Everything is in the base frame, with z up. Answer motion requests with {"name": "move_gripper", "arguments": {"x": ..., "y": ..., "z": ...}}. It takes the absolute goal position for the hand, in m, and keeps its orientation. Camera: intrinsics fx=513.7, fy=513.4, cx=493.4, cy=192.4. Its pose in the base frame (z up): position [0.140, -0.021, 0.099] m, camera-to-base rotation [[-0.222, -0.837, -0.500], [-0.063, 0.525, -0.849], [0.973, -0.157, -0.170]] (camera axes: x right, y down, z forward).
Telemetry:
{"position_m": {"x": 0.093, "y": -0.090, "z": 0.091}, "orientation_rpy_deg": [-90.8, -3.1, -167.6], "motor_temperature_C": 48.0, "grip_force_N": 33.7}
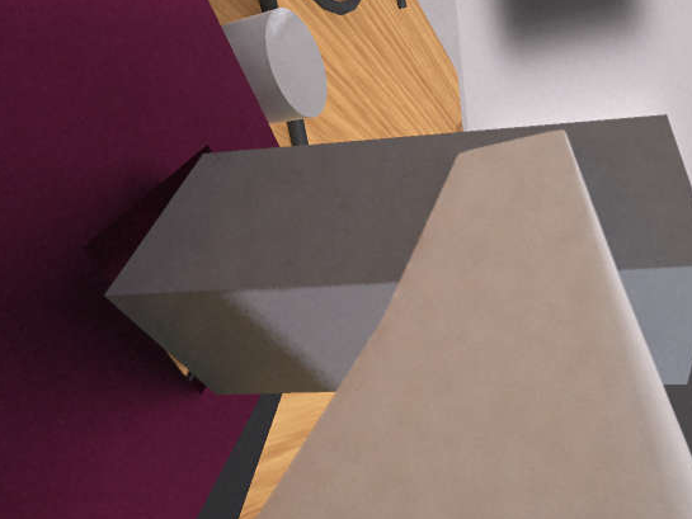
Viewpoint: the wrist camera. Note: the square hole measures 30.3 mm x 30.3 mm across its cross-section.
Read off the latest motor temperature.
48.0 C

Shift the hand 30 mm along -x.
{"name": "move_gripper", "arguments": {"x": 0.063, "y": -0.090, "z": 0.091}}

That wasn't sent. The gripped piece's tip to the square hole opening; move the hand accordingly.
{"name": "move_gripper", "arguments": {"x": 0.093, "y": -0.094, "z": 0.088}}
